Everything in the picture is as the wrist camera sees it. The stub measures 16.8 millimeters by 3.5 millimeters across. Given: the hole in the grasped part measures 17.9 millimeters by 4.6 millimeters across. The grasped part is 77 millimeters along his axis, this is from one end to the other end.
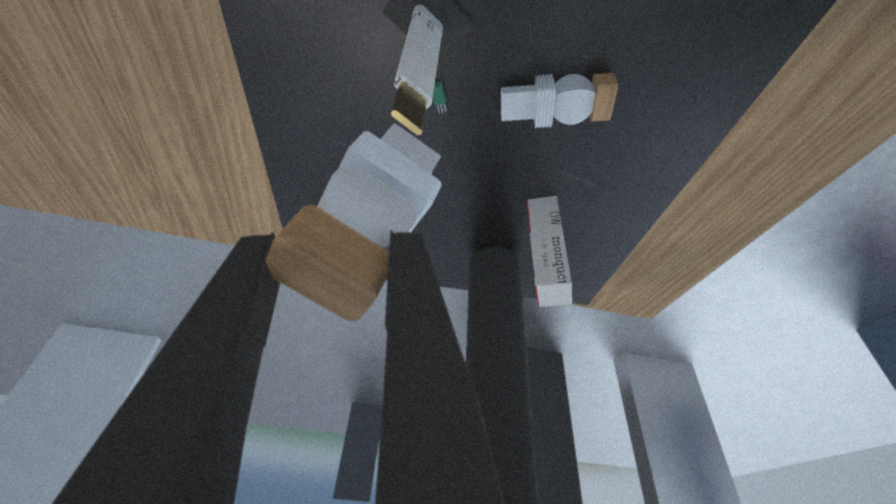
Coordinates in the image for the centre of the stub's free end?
(406, 123)
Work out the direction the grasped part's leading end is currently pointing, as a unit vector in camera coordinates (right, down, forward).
[0.25, -0.64, 0.73]
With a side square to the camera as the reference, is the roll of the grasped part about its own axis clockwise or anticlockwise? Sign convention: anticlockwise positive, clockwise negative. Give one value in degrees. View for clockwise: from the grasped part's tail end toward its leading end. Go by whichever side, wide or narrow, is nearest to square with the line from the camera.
2
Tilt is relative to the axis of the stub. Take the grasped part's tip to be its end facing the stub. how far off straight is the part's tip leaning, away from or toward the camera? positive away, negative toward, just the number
+7°
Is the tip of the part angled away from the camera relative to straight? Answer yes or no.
yes
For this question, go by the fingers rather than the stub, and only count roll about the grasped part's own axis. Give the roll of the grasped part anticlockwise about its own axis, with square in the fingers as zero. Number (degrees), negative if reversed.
-31
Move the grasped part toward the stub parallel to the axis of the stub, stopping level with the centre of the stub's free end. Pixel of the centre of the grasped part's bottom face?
(419, 109)
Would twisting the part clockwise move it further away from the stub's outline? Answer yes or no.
No
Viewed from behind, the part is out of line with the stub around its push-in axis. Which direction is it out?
Counterclockwise
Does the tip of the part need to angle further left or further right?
Further left
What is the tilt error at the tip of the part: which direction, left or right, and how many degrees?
Right, 13°
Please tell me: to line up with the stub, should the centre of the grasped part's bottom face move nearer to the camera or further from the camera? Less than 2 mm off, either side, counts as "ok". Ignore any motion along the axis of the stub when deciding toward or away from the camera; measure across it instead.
Further
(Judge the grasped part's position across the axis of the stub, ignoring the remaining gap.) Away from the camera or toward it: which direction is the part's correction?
Away from the camera.
